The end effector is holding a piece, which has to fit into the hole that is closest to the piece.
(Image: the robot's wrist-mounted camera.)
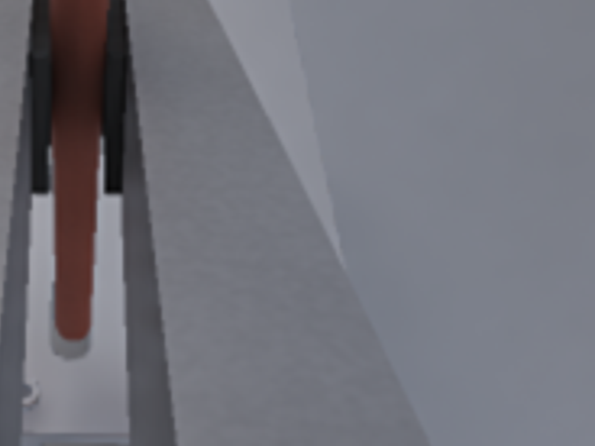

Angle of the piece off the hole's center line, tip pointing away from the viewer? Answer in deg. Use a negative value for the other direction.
13
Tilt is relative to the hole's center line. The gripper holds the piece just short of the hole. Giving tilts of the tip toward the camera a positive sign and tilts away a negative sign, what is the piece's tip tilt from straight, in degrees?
-13°
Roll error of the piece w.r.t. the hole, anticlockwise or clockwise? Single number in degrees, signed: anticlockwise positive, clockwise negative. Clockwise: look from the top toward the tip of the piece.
0
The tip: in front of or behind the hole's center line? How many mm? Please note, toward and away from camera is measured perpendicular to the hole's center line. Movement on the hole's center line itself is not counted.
in front, 3.1 mm
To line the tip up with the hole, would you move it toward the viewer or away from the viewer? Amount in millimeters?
away, 3.1 mm
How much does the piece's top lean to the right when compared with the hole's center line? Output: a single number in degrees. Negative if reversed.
0
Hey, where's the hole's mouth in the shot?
(71, 315)
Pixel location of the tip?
(73, 294)
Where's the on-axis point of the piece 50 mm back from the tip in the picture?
(76, 93)
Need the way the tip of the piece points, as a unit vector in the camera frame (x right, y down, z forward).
[-0.01, 0.58, 0.81]
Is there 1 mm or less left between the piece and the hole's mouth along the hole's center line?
no
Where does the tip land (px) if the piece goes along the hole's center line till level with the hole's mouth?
(73, 334)
